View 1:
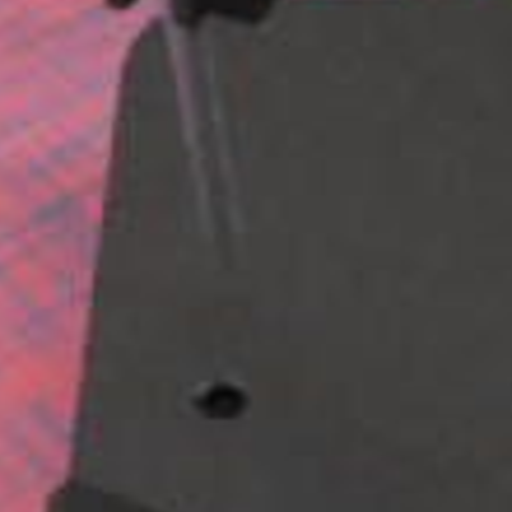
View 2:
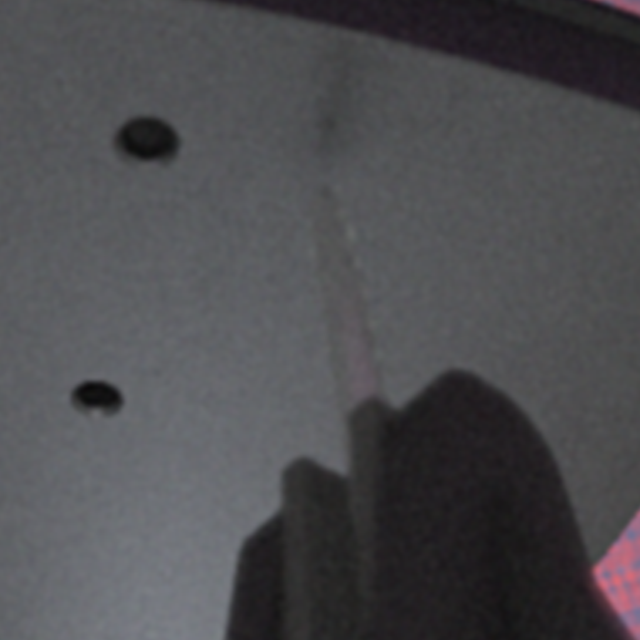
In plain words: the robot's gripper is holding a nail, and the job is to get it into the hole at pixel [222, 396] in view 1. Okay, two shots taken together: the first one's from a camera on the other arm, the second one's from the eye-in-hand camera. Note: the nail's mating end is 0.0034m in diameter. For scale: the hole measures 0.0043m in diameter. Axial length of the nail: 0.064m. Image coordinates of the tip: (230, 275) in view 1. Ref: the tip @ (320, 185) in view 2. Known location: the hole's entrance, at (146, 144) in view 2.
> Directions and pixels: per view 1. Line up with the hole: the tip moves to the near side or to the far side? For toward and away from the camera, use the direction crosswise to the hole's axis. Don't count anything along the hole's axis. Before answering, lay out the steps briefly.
View 1: tip at (230, 275), hole at (222, 396)
View 2: tip at (320, 185), hole at (146, 144)
Let g be the gap along the axis, d the offset away from view 1's camera, and s the offset to the right in view 1
s ≈ 1.7 mm
In view 1 it looks 12.2 mm out along the axis: 0.64 g + 0.76 d - 0.01 s = 12.2
In view 2 it looks 15.0 mm across the axis (right is positive): 1.0 d + 0.05 s = 15.0
Solving: g = 1.4 mm, d = 14.9 mm
Answer: Near side
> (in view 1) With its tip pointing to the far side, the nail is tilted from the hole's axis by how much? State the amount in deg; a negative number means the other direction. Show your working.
Tip at (230, 275)
20 mm back along its center line: (202, 120)
If it were straight, that would be at (218, 124)
The difference has a component of 5.6 px to the far side
At about 7.14 px/mm, that's 5.6 / 7.14 = 0.8 mm
Its rear end leans asin(0.8 / 20) = 2° that way, so its tip points to the near side
Answer: -2
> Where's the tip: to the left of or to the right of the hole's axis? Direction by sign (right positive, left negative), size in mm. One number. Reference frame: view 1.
+1.7
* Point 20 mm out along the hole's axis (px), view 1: (209, 249)
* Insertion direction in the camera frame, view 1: [0.01, 0.65, 0.76]
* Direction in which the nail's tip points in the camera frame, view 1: [0.09, 0.68, 0.73]
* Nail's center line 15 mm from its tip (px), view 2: (340, 286)
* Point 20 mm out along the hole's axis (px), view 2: (127, 293)
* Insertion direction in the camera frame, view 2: [0.00, -0.81, 0.59]
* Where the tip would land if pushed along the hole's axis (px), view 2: (319, 177)
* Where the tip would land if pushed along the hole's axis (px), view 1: (230, 283)
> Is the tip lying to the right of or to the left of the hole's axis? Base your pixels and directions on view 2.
Right
